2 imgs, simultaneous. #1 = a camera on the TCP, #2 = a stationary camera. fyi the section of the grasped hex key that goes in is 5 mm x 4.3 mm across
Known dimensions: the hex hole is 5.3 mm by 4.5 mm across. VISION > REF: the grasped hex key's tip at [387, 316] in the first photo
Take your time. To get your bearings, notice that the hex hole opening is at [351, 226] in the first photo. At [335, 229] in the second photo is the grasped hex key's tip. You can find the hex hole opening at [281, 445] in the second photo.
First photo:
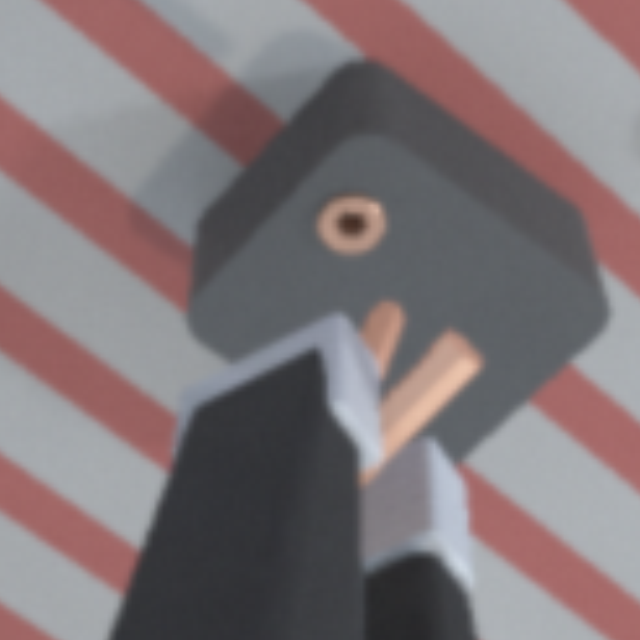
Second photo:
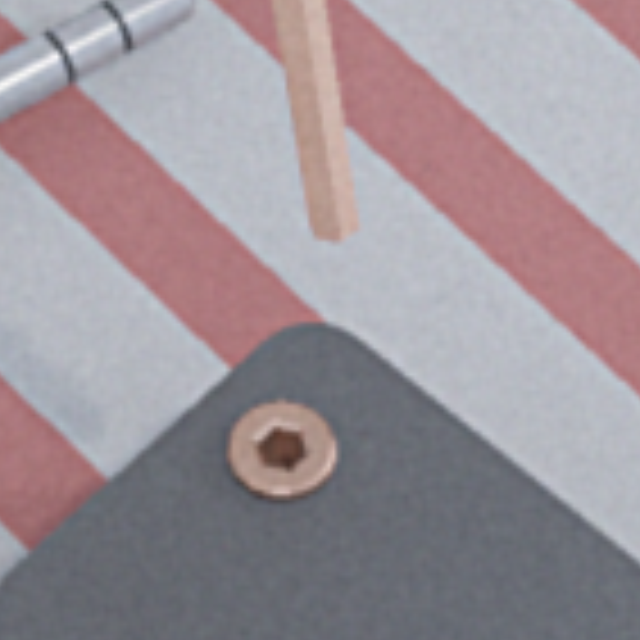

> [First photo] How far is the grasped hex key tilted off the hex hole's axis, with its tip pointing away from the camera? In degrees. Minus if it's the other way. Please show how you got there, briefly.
Tip at [387, 316]
10 mm back along its center line: [378, 337]
If it were straight, that would be at [390, 358]
The difference has a component of 19.2 px nearer to the camera
At about 5.94 px/mm, that's 19.2 / 5.94 = 3.2 mm
Its rear end leans asin(3.2 / 10) = 19° that way, so its tip points further from the camera
Final answer: 19

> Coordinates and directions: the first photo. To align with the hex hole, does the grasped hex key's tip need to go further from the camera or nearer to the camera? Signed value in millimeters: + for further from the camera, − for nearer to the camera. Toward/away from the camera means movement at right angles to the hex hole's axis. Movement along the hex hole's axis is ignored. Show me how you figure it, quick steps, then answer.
The first photo: tip at [387, 316], hex hole at [351, 226]
The second photo: tip at [335, 229], hex hole at [281, 445]
Let g be the gap along the axis, d the offset away from the first photo's camera, and s the offset to the right in the first photo
s ≈ 4.6 mm
In the first photo it looks 12.9 mm out along the axis: 0.53 g + 0.85 d - 0.01 s = 12.9
In the second photo it looks 20.4 mm out along the axis: 0.5 g - 0.86 d + 0.02 s = 20.4
Solving: g = 32.2 mm, d = -4.9 mm
Final answer: 4.9

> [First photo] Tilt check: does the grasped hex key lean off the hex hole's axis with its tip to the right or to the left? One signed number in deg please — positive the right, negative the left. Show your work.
Tip at [387, 316]
10 mm back along its center line: [378, 337]
If it were straight, that would be at [390, 358]
The difference has a component of 10.7 px to the left
At about 7.3 px/mm, that's 10.7 / 7.3 = 1.5 mm
Its rear end leans asin(1.5 / 10) = 9° that way, so its tip points to the right
Final answer: 9
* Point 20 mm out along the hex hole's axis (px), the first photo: [354, 298]
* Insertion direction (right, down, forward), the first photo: [-0.01, -0.47, 0.88]
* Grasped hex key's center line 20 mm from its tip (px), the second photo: [307, 57]
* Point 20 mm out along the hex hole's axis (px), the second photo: [284, 340]
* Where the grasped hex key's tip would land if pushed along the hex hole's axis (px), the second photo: [327, 403]
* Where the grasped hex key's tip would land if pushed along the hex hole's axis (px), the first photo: [378, 199]

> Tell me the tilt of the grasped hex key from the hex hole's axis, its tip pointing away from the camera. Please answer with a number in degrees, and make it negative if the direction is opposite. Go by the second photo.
-19

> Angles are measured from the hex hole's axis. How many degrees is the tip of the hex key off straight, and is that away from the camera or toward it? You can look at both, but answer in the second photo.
19°, toward the camera
